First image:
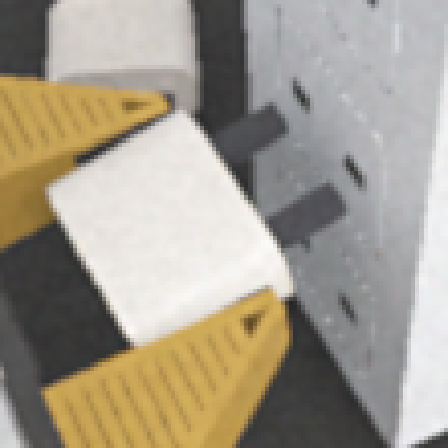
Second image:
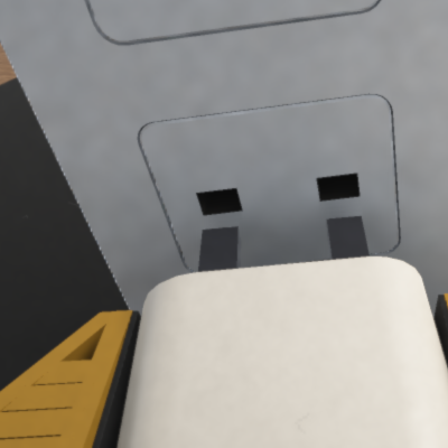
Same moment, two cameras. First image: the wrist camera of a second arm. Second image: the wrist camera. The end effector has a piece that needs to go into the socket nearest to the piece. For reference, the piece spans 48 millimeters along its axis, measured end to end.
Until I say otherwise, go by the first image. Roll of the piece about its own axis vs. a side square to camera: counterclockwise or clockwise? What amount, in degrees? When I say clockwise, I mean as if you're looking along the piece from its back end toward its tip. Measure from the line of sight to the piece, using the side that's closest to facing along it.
28.2° counterclockwise
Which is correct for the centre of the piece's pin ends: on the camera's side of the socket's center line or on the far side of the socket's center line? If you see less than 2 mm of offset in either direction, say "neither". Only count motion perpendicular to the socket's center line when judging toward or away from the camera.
Far side
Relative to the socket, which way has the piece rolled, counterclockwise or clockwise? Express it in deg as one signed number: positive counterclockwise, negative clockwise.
-5.7
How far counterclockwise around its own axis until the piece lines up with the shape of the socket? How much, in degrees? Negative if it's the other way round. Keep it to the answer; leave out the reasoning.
5.7
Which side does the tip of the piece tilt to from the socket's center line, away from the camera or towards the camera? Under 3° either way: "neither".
Towards
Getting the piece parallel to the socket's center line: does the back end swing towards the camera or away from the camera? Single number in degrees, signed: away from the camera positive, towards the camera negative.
-7.6
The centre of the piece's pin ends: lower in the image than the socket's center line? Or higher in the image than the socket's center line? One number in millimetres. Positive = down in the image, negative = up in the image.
2.9
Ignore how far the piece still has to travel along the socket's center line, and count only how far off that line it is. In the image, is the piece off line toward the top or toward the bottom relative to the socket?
Toward the bottom
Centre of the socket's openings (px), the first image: (327, 132)
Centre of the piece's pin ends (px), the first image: (309, 155)
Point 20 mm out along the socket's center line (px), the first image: (234, 169)
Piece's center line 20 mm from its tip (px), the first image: (223, 207)
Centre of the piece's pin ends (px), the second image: (283, 227)
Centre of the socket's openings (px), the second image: (278, 194)
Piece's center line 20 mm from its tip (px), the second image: (288, 326)
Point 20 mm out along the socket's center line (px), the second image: (272, 269)
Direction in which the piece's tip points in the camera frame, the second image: [-0.11, -0.68, 0.72]
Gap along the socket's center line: 3.9 mm
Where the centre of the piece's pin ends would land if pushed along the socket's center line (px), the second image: (284, 215)
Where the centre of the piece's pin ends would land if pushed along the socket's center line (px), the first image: (327, 148)
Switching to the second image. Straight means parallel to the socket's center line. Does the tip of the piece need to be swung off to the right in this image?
Yes.
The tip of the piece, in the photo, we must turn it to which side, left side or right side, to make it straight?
right
